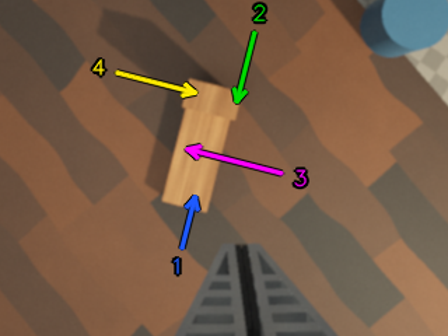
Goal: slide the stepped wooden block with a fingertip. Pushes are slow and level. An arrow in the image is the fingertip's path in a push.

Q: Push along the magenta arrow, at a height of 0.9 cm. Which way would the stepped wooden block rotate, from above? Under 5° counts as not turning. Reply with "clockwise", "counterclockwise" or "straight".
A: clockwise
